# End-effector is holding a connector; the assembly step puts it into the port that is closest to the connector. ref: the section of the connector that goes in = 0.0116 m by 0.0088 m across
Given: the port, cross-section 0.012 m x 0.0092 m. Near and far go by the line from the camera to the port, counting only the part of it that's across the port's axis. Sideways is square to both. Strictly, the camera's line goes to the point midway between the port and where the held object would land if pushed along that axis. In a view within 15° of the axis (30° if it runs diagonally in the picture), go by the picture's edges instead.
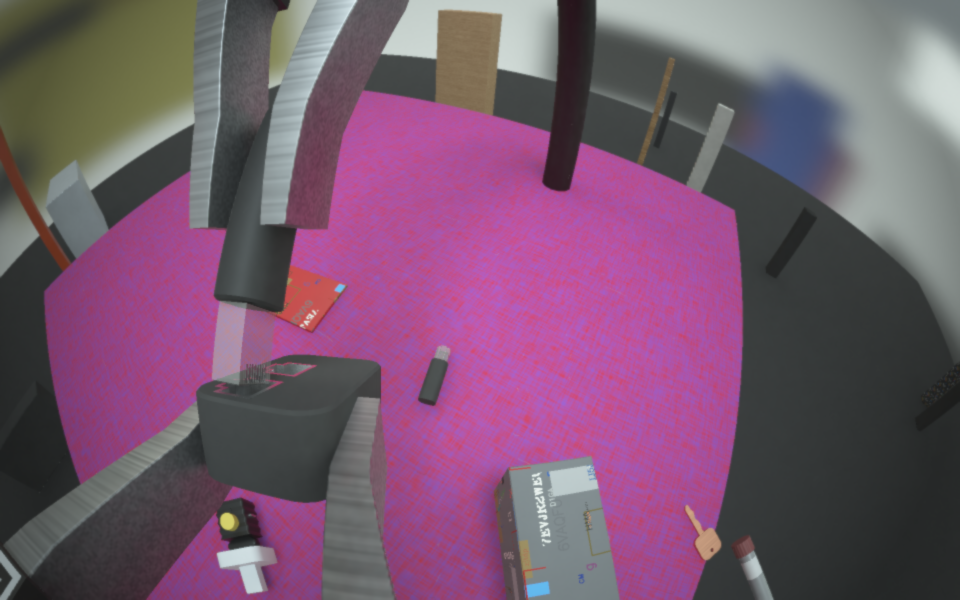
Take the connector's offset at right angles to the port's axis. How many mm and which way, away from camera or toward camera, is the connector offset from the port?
1.3 mm toward the camera.
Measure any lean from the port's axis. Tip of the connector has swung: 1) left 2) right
1
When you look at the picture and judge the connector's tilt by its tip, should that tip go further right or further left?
The tip should go further right.
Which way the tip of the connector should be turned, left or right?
It should be turned to the right.
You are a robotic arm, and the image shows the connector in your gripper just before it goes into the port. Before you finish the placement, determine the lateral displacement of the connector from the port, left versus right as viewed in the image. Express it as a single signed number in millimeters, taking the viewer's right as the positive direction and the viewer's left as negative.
-1.6 mm
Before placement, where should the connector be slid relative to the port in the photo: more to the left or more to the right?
It should be slid more to the right.
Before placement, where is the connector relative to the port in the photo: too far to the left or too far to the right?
It's too far to the left.
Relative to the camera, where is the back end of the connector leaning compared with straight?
Away from the camera
